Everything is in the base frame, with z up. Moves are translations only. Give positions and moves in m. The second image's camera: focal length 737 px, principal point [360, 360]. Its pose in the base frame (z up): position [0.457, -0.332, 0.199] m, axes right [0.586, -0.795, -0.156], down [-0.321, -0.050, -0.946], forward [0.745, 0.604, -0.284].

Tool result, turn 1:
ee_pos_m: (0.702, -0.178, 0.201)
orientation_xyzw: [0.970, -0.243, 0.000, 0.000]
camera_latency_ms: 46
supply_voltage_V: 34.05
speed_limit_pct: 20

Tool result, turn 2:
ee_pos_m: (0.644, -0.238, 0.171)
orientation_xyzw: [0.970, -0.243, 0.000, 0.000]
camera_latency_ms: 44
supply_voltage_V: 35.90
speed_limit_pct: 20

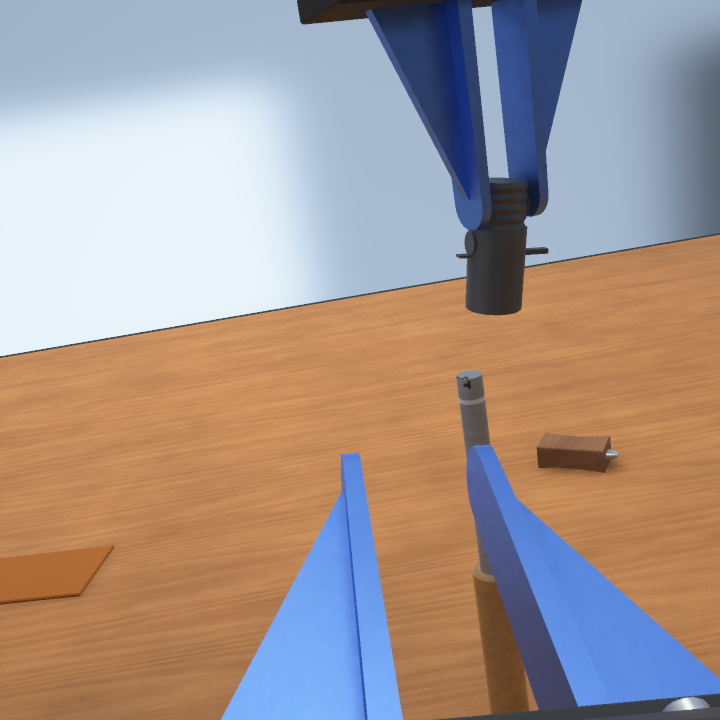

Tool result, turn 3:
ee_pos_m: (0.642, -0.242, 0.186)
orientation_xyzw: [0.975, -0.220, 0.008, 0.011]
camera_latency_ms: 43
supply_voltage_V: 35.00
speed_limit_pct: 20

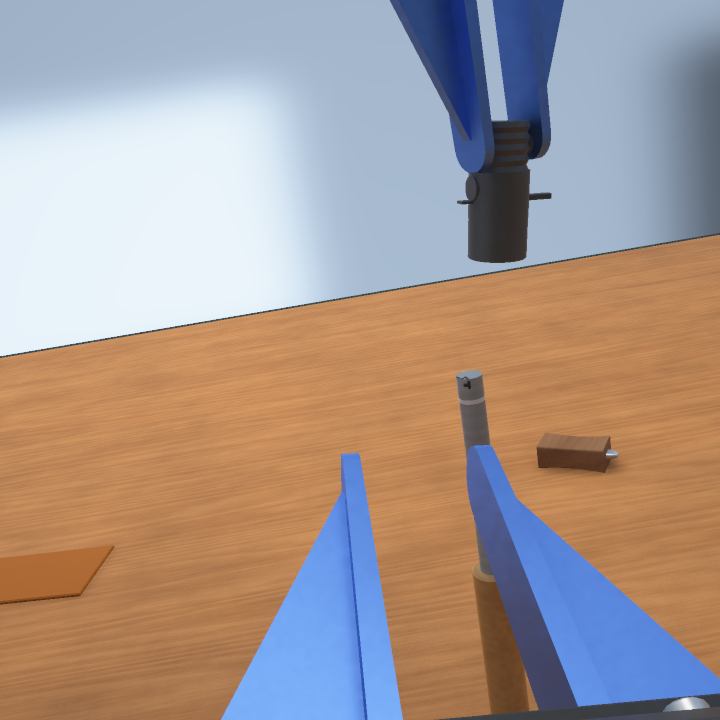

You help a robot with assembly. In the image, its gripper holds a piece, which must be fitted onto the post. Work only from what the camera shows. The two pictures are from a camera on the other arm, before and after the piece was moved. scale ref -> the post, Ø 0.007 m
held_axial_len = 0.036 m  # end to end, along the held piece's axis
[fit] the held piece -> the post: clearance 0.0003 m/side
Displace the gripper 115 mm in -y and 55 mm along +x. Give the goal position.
(0.697, -0.357, 0.186)
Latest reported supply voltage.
35.00 V
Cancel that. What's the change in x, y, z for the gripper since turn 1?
(-0.060, -0.064, -0.015)
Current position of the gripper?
(0.642, -0.242, 0.186)
